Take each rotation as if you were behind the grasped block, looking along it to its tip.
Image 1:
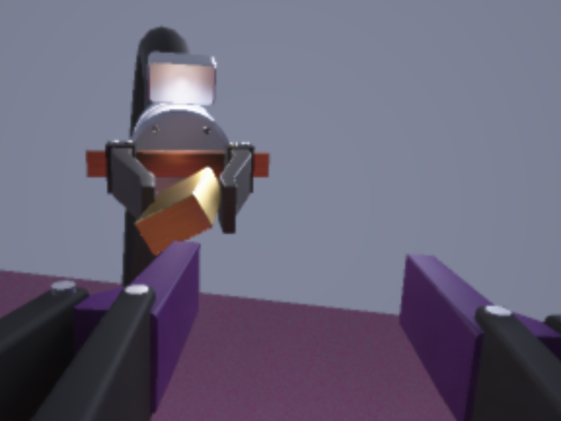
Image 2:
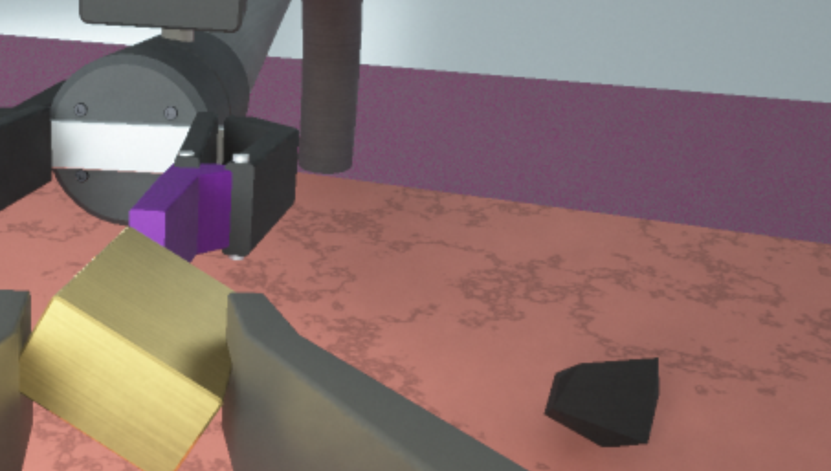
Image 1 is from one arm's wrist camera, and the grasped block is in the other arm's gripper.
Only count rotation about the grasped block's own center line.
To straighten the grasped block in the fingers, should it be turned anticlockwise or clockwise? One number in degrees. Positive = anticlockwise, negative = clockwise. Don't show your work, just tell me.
29
